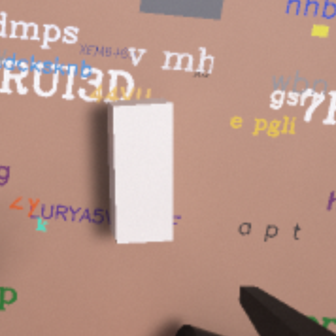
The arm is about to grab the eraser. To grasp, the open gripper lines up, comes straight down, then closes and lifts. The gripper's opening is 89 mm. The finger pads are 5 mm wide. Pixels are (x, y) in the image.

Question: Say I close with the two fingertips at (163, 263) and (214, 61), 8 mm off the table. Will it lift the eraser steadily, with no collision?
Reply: No.
